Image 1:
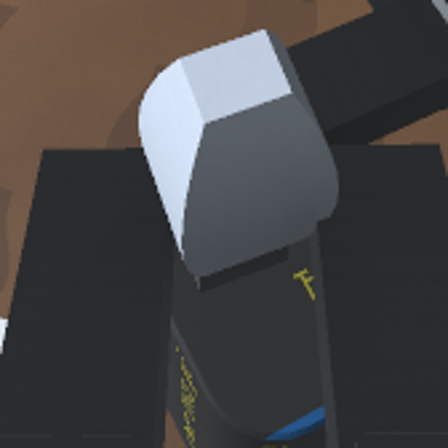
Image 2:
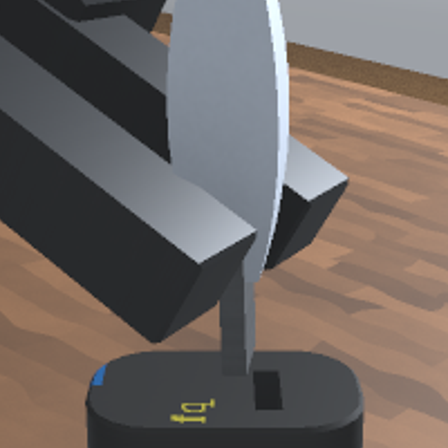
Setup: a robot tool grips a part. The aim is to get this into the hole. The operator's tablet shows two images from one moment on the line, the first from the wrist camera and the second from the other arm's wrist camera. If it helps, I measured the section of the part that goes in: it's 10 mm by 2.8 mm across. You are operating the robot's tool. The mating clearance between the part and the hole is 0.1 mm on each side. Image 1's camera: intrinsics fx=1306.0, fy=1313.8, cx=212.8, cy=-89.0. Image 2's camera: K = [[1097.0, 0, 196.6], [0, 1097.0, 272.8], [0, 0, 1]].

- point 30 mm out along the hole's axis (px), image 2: (270, 136)
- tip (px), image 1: (239, 264)
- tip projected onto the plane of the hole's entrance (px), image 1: (239, 273)

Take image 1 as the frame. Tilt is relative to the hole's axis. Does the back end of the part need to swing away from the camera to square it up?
Yes

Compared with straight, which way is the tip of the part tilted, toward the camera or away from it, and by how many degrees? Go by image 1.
Away from the camera, 3°
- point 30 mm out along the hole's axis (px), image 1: (253, 119)

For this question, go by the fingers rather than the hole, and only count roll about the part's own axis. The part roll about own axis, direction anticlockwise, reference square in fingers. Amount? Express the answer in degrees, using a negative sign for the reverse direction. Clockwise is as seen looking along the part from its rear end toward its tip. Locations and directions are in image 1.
+20
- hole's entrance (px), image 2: (267, 389)

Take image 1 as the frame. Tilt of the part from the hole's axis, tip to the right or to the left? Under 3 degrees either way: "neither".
neither

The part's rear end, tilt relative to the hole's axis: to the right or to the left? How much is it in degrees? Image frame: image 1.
2 degrees left
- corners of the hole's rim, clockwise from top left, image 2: (252, 370), (278, 370), (283, 410), (255, 410)

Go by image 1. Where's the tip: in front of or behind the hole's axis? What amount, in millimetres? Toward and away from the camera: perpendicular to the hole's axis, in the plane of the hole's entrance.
4.0 mm in front
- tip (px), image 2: (239, 360)
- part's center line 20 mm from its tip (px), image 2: (234, 194)
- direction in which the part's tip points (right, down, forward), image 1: [0.02, 0.52, 0.85]

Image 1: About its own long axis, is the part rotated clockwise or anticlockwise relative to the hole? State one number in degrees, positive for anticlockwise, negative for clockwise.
-8

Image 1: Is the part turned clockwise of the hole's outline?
Yes.
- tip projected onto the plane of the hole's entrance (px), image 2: (239, 380)
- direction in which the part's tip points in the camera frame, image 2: [0.04, 0.95, 0.30]
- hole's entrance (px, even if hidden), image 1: (245, 237)
